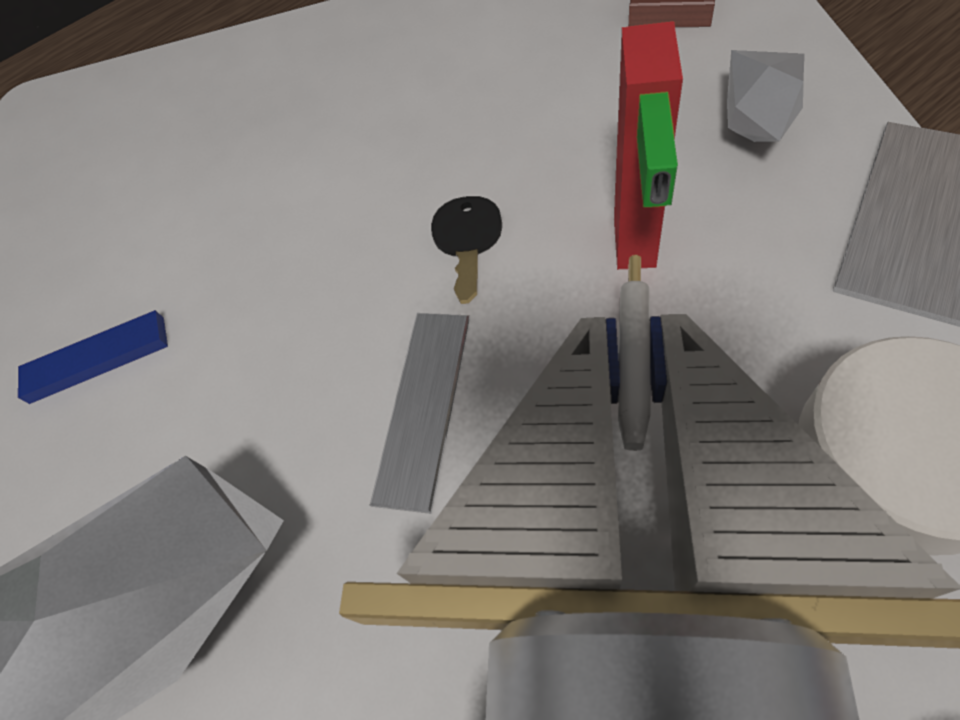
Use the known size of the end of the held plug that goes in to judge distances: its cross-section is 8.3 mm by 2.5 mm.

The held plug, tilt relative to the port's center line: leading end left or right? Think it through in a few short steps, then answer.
Leading end at [634, 264]
30 mm back along its center line: [634, 390]
If it were straight, that would be at [644, 383]
The difference has a component of 11.4 px left
At about 5.05 px/mm, that's 11.4 / 5.05 = 2.3 mm
Its tail end leans asin(2.3 / 30) = 4° that way, so its leading end points right
Final answer: Right
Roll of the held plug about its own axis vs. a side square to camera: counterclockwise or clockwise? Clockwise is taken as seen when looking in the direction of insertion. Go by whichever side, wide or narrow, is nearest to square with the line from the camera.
Clockwise
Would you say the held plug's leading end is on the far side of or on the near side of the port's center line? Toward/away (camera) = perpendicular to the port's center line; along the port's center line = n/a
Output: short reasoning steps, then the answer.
Leading end at [634, 264], port at [660, 188]
Gap along the axis ≈ 8.8 mm
Pushed straight in, it lands at [631, 233]
Its miss has a component of 40.7 px to the far side
Scale that way ≈ 3.07 px/mm
Offset = 40.7 / 3.07 = 13.3 mm
Final answer: Far side
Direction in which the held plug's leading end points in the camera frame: [0.09, -0.92, 0.37]
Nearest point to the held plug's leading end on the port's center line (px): [663, 220]
